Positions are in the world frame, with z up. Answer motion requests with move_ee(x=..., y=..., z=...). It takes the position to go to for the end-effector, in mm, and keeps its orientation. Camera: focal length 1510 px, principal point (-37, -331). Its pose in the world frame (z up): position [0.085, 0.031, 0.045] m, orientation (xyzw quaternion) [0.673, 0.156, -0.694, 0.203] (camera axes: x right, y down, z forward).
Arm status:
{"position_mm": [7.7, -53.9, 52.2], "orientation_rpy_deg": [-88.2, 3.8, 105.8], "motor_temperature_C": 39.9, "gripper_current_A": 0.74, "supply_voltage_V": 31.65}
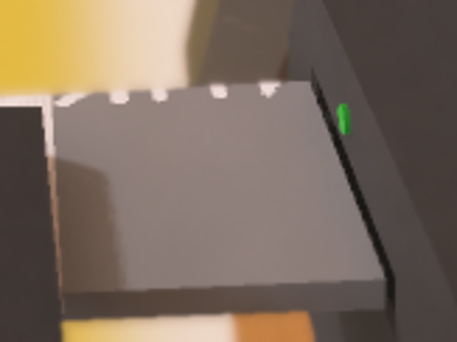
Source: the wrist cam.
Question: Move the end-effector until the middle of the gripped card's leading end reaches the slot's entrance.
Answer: move_ee(x=7.6, y=-54.2, z=52.0)

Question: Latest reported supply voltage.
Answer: 31.65 V
